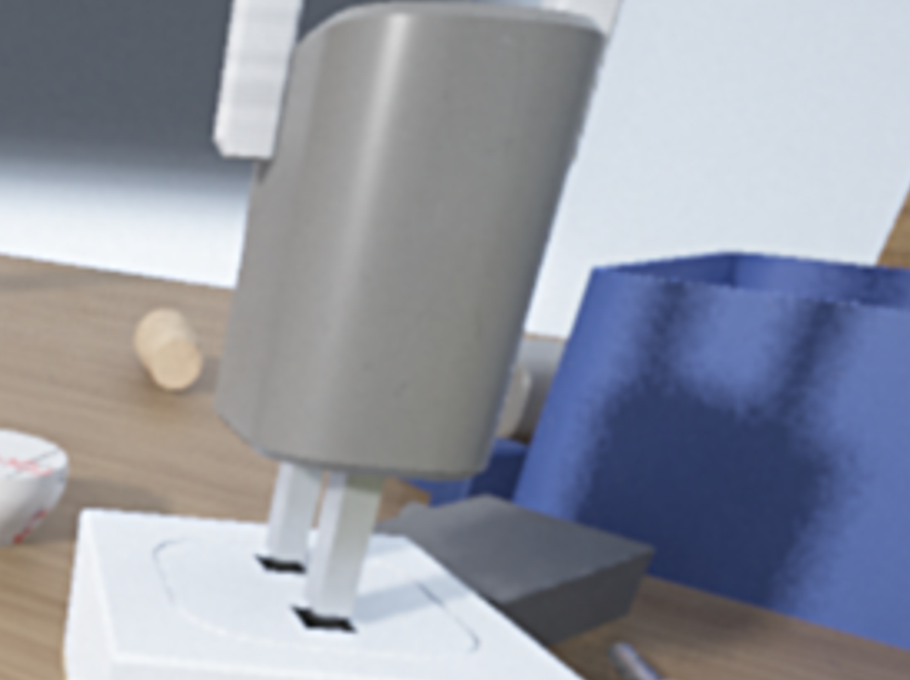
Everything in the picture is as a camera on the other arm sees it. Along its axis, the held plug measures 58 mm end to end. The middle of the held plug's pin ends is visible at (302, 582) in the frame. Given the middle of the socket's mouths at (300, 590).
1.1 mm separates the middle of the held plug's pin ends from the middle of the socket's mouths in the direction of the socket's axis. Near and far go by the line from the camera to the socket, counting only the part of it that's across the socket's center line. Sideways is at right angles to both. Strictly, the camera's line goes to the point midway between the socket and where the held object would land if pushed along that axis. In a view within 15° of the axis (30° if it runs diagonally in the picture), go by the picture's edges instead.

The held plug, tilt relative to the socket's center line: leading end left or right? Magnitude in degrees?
0°

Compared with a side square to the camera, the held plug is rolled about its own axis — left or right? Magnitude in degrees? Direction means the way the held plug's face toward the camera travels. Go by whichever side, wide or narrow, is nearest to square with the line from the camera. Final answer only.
right, 16°

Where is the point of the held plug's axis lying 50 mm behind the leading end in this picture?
(401, 131)

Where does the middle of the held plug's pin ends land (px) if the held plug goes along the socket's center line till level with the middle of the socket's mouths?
(300, 590)
